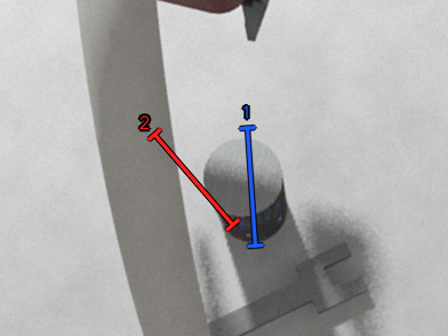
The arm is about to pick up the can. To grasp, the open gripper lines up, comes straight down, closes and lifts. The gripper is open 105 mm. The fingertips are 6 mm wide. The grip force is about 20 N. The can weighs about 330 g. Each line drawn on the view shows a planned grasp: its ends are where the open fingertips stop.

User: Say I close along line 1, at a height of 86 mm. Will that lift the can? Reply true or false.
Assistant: true
